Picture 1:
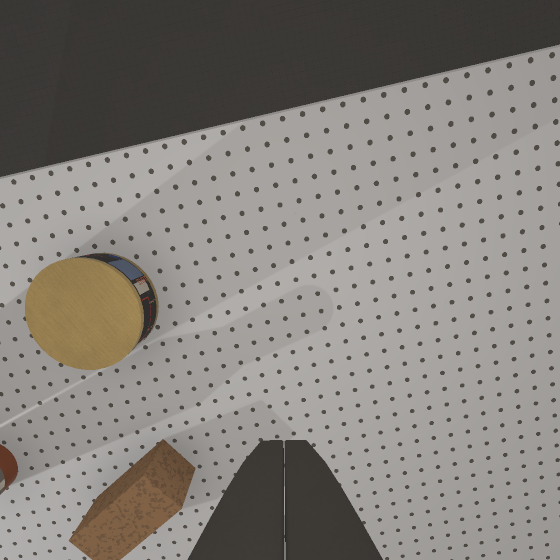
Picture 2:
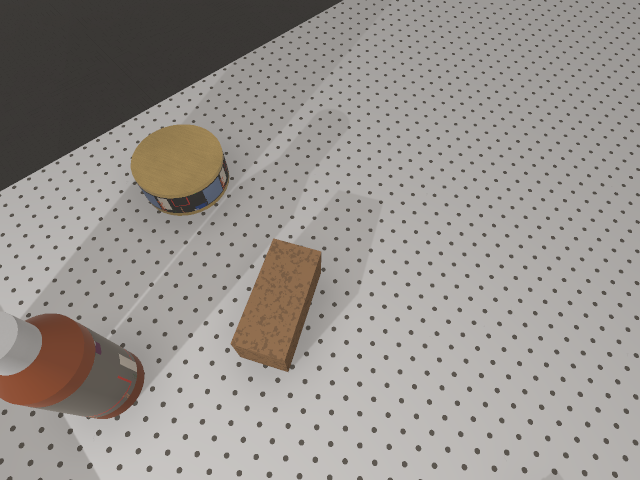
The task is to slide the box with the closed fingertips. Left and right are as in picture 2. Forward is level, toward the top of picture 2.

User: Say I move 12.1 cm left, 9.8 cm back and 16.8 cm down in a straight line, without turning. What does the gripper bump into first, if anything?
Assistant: The can
